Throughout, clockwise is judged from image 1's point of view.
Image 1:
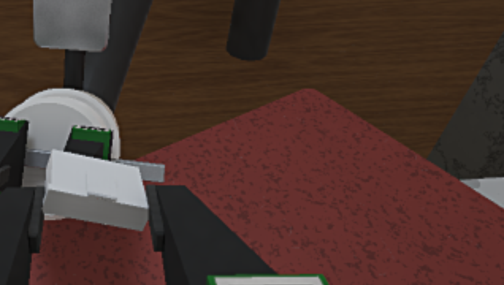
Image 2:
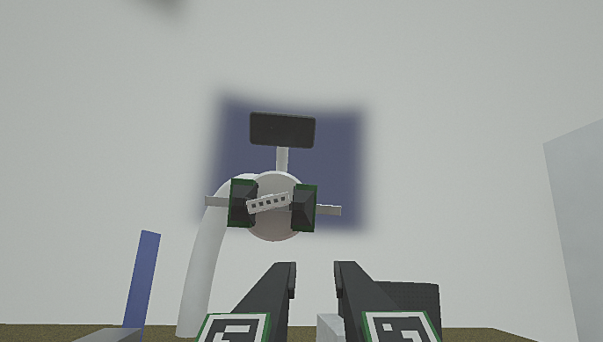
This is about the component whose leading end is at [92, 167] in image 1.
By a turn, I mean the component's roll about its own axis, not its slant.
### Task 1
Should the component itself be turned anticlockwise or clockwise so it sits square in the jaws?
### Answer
anticlockwise
